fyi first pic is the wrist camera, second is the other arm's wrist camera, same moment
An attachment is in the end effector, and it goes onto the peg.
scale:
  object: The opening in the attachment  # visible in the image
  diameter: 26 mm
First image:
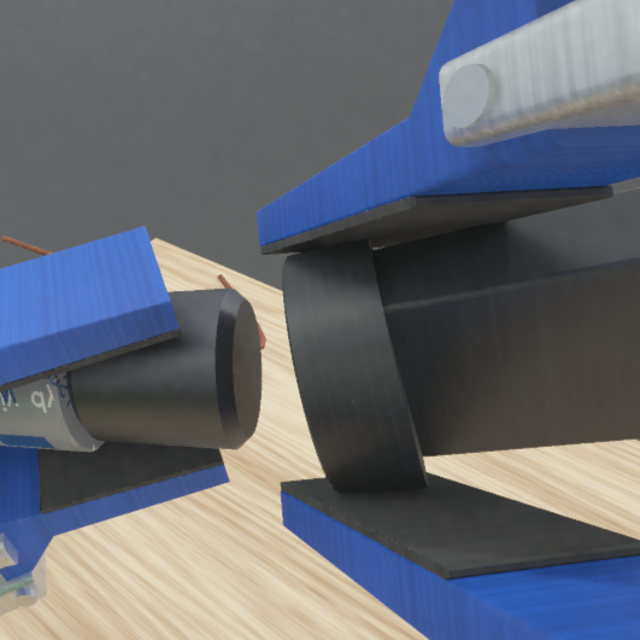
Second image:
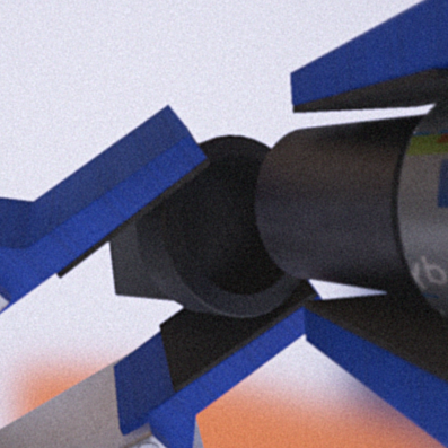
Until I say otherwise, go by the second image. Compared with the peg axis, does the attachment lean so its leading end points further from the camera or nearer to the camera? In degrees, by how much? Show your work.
Leading end at (243, 223)
30 mm back along its center line: (164, 232)
If it were straight, that would be at (151, 216)
The difference has a component of 12.7 px further from the camera
At about 3.54 px/mm, that's 12.7 / 3.54 = 3.6 mm
Its tail end leans asin(3.6 / 30) = 7° that way, so its leading end points nearer to the camera
Final answer: Nearer, 7°
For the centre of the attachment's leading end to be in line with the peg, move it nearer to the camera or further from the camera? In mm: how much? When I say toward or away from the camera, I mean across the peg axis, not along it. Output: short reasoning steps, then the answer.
The second image: leading end at (243, 223), peg at (301, 202)
The first image: leading end at (314, 370), peg at (248, 368)
Let g be the gap along the axis, d the offset away from the second image's camera, and s the offset downward in the second image
s ≈ 4.3 mm
In the second image it looks 10.2 mm out along the axis: 0.75 g - 0.66 d + 0.02 s = 10.2
In the first image it looks 9.0 mm out along the axis: 0.98 g + 0.12 d - 0.17 s = 9.0
Solving: g = 10.4 mm, d = -3.5 mm
Final answer: Further, 3.5 mm
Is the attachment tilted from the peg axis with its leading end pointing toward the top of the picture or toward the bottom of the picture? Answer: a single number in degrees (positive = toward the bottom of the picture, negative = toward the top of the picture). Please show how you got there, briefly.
Leading end at (243, 223)
30 mm back along its center line: (164, 232)
If it were straight, that would be at (151, 216)
The difference has a component of 15.3 px toward the bottom of the picture
At about 4.34 px/mm, that's 15.3 / 4.34 = 3.5 mm
Its tail end leans asin(3.5 / 30) = 7° that way, so its leading end points toward the top of the picture
Final answer: -7
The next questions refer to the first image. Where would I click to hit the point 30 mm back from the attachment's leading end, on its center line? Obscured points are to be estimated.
(576, 330)
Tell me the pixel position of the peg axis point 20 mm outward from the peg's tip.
(390, 368)
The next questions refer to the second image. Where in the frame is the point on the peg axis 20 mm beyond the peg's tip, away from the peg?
(223, 200)
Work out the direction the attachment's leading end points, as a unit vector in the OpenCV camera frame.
[0.41, -0.15, -0.90]
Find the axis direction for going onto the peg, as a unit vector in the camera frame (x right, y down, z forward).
[0.51, -0.03, -0.86]
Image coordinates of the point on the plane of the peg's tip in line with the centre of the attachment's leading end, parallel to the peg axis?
(286, 226)
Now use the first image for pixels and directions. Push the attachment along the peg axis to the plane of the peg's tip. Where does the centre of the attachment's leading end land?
(241, 370)
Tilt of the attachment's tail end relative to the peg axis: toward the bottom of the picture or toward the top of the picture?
Up
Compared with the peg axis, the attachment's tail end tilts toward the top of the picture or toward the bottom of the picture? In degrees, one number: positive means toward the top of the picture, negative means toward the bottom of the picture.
10
